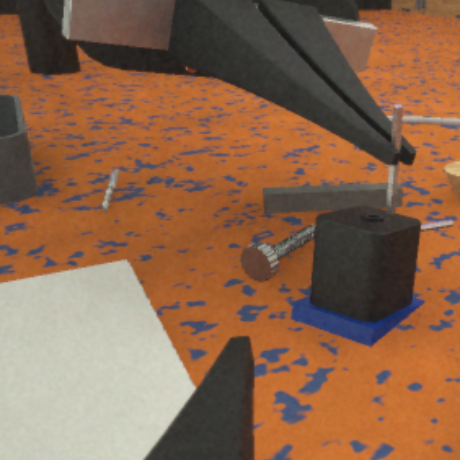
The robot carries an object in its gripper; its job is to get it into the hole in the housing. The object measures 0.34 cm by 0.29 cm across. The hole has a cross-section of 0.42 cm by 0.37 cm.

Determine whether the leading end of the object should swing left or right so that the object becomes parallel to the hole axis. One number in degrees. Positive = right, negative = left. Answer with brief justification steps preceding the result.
Leading end at (390, 212)
30 mm back along its center line: (396, 127)
If it were straight, that would be at (400, 120)
The difference has a component of 3.2 px left
At about 3.26 px/mm, that's 3.2 / 3.26 = 1.0 mm
Its rear end leans asin(1.0 / 30) = 2° that way, so its leading end points right
Answer: -2
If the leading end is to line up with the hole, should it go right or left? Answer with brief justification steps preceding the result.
Leading end at (390, 212), hole at (373, 215)
Gap along the axis ≈ 3.2 mm
Pushed straight in, it lands at (389, 222)
Its miss has a component of 17.3 px right
Scale that way ≈ 3.03 px/mm
Offset = 17.3 / 3.03 = 5.7 mm
Answer: left
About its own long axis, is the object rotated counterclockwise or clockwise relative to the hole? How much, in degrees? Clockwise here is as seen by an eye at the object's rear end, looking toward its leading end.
Hard to tell from this view: somewhere between 32 degrees clockwise and 41 degrees counterclockwise. A closer look or another angle would help.
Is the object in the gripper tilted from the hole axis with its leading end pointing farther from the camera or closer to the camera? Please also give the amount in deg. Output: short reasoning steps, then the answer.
If it were straight, the object would be seen about 77° from end-on
It's seen about 60° from end-on
Its rear end leans 77 - 60 = 17° closer to the camera, so its leading end points farther from the camera
Answer: farther, 17 degrees
